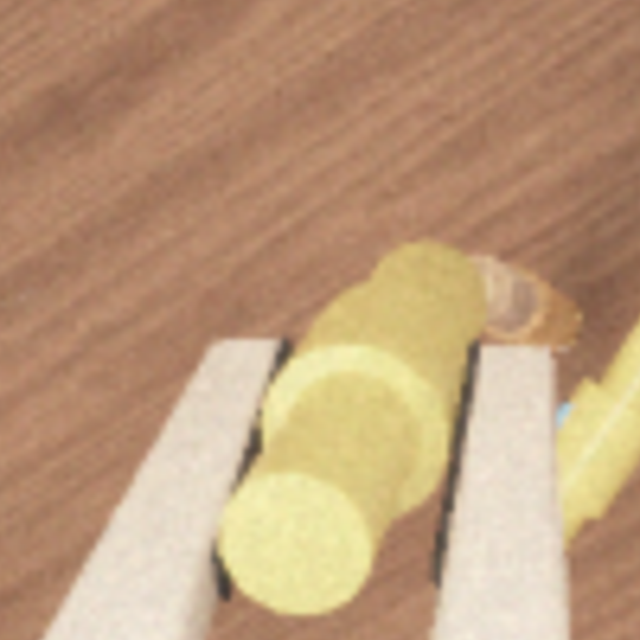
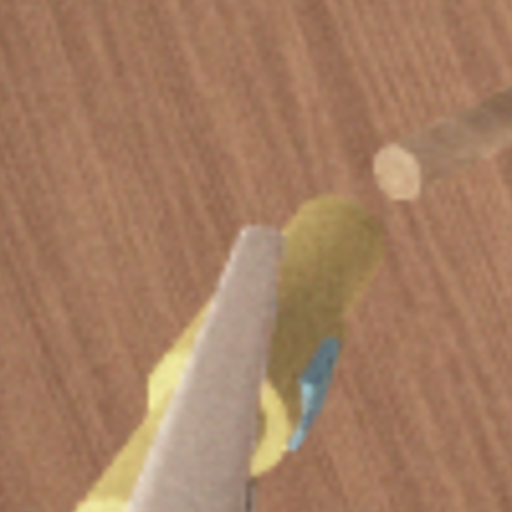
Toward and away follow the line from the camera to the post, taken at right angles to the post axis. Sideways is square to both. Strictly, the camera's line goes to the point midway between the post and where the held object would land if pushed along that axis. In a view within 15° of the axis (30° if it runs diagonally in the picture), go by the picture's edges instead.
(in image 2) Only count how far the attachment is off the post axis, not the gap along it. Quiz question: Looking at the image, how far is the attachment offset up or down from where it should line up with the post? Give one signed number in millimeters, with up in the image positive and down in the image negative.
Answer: -4.0 mm
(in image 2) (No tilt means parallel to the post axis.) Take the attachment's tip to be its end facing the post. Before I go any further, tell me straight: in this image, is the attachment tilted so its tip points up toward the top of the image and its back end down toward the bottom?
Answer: Yes
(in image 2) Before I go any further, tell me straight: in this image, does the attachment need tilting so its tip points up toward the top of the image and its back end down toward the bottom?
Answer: No
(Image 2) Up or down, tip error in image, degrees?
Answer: Up 14°
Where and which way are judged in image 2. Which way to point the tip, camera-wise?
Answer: Toward the camera.
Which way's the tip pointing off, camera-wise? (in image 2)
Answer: Away from the camera.
